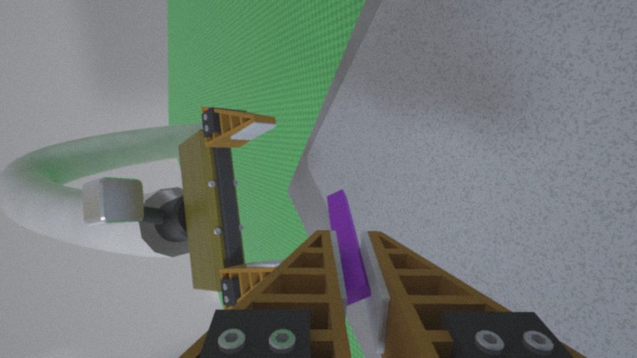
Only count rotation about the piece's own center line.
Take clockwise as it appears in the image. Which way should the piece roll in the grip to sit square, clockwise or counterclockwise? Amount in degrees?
clockwise, 29°
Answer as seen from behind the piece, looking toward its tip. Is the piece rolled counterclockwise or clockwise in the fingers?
counterclockwise
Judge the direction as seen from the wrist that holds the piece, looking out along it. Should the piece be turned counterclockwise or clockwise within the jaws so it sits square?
clockwise
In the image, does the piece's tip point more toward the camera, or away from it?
away
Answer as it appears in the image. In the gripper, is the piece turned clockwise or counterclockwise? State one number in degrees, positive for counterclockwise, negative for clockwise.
+29
